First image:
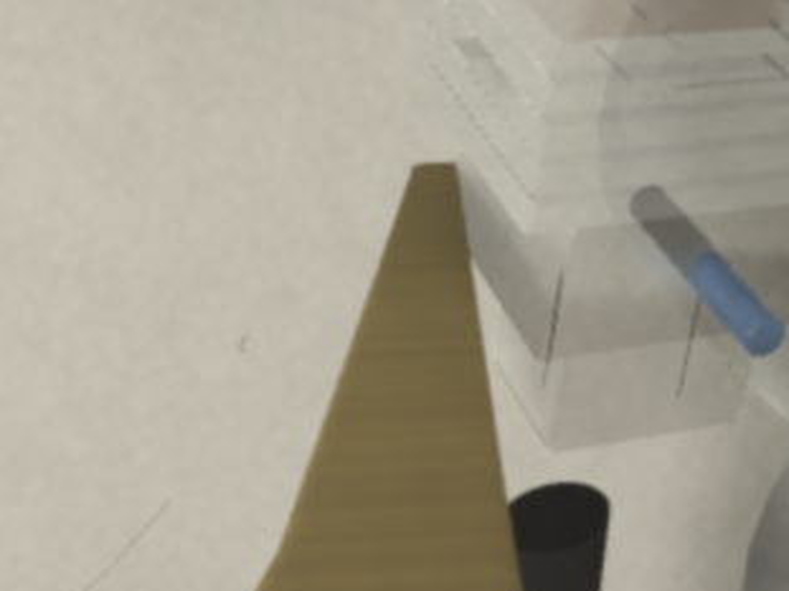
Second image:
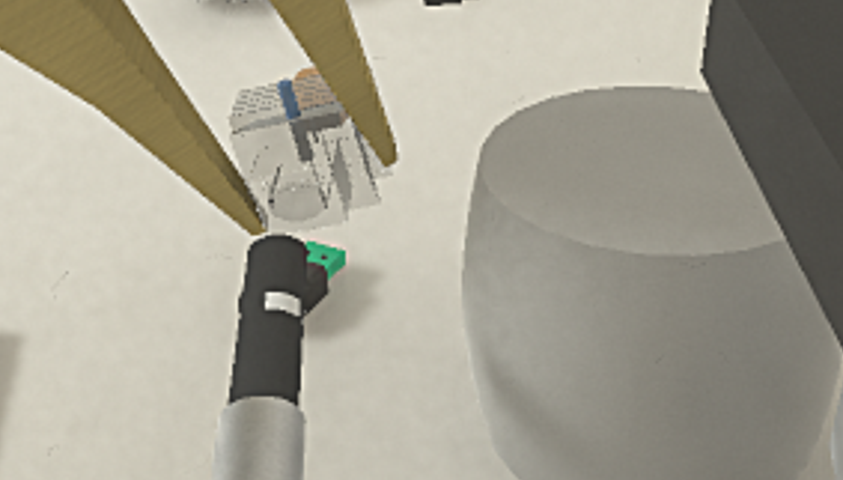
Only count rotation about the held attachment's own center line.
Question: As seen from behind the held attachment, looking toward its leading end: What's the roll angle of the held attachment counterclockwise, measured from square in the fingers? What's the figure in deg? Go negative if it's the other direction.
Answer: 16
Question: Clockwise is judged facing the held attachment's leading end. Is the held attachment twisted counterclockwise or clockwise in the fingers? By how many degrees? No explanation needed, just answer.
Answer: Clockwise, 16 degrees
